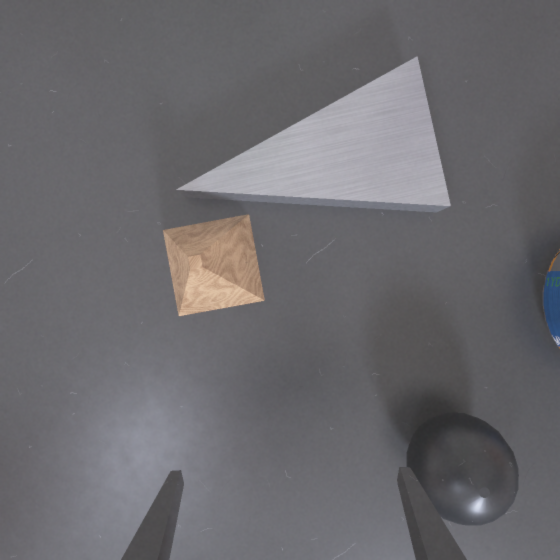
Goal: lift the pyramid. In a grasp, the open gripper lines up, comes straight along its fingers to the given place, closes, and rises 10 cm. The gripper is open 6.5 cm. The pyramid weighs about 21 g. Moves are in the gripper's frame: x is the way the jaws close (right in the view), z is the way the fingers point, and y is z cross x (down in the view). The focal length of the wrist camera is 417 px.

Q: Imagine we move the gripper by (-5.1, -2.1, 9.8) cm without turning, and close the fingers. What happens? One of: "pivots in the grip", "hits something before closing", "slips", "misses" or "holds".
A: holds
